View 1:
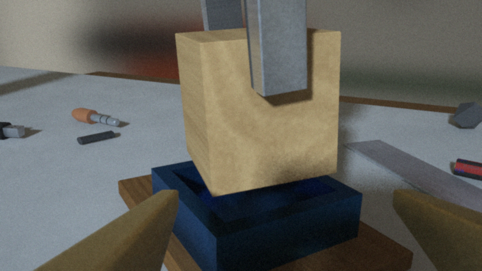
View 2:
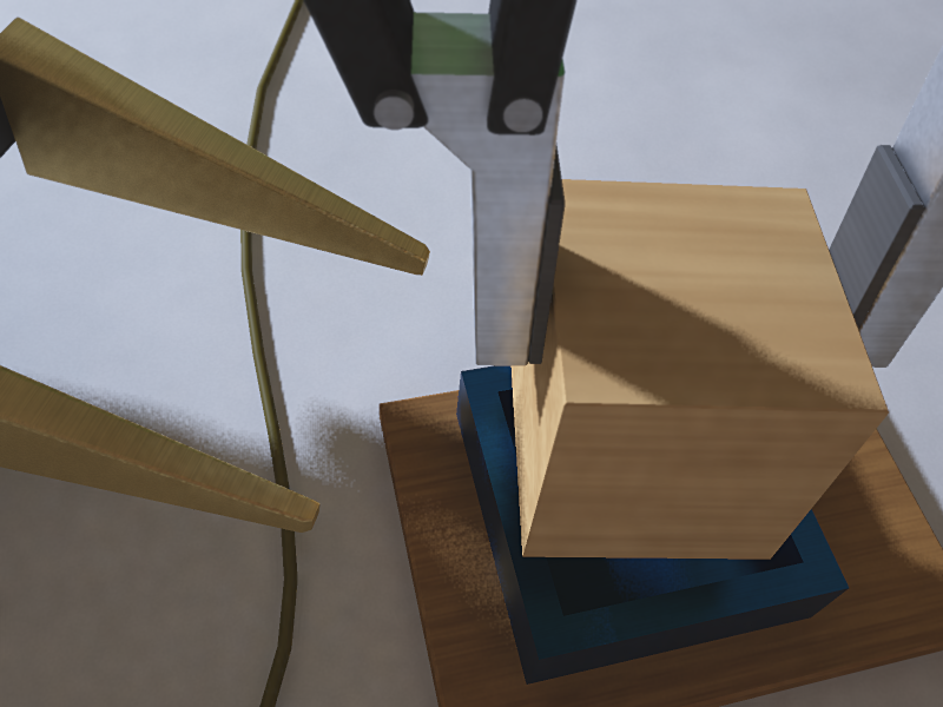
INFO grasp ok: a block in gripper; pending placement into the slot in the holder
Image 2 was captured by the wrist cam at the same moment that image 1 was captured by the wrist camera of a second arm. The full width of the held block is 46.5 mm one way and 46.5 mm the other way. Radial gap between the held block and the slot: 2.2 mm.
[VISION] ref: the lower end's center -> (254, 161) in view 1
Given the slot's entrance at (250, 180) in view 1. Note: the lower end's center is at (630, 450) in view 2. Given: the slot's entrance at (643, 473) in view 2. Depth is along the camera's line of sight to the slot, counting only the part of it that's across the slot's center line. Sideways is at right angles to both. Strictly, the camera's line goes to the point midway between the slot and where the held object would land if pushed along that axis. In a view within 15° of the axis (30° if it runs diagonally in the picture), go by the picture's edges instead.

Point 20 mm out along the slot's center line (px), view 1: (251, 134)
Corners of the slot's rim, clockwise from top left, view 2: (497, 391), (709, 355), (803, 562), (563, 616)
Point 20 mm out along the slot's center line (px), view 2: (667, 427)
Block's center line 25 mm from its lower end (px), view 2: (660, 377)
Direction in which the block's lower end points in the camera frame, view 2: [-0.07, 0.61, 0.79]
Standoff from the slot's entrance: 10.5 mm
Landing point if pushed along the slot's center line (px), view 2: (619, 473)
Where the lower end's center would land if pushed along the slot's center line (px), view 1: (254, 184)

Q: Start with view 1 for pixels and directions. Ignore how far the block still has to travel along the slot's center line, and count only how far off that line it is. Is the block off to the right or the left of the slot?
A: It's off to the right.

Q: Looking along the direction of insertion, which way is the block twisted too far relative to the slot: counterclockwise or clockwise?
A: clockwise

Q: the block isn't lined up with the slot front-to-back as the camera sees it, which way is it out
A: forward, toward the camera

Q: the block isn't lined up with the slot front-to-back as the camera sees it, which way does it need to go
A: back, away from the camera

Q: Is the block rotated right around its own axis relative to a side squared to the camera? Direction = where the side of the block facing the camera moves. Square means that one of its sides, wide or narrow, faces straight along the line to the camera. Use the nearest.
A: Yes

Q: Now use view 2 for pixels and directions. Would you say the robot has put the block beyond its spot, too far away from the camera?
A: No

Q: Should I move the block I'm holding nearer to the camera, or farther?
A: I should move it farther.

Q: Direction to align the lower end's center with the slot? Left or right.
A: Right

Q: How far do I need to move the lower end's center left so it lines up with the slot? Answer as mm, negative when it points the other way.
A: -4.3

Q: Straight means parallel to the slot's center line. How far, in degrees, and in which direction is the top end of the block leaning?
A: 2° to the left

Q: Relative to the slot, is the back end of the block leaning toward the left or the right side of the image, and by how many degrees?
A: Toward the left side, 2 degrees
